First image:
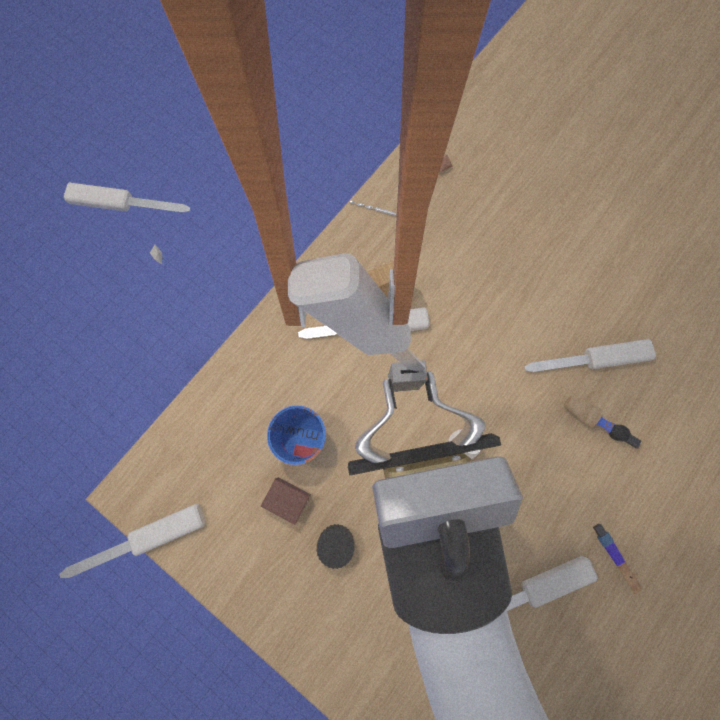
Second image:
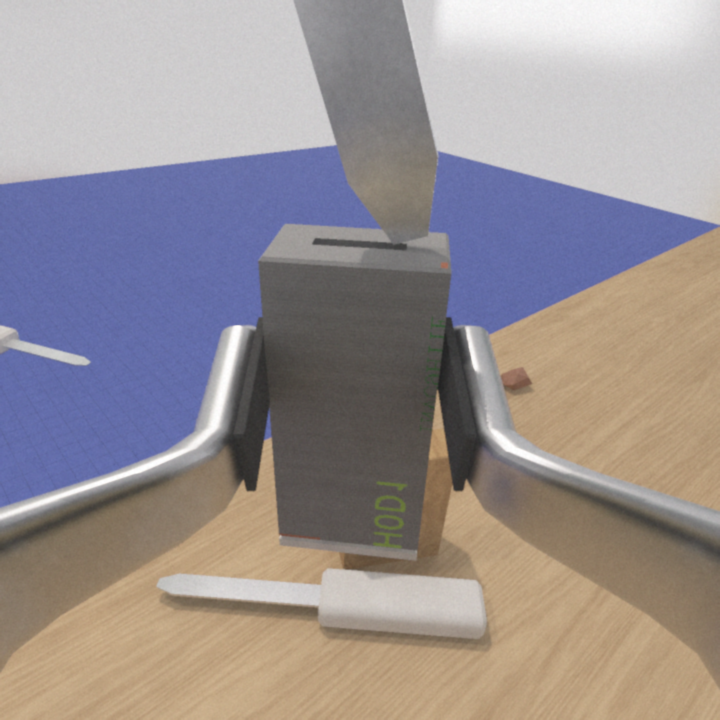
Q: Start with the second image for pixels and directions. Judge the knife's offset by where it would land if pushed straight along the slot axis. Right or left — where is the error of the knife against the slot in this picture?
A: Right
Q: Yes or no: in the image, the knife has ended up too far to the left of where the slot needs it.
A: No
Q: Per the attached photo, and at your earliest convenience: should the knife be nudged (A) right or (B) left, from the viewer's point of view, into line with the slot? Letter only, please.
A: B
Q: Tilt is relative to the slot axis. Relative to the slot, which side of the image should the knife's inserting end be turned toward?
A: Left
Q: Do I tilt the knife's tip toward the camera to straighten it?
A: No.
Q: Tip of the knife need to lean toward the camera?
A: No
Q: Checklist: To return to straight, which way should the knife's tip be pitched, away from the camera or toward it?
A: The tip should be pitched 4° away from the camera.
